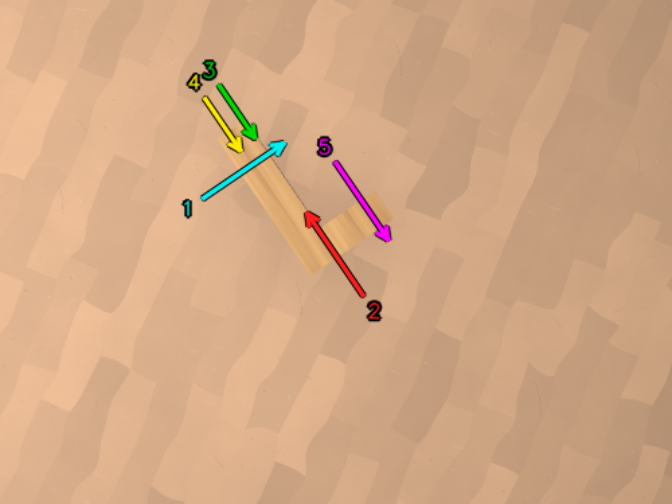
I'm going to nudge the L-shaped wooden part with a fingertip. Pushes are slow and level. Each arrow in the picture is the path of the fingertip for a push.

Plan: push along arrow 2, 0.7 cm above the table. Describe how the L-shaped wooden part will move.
It slides along with almost no turn.
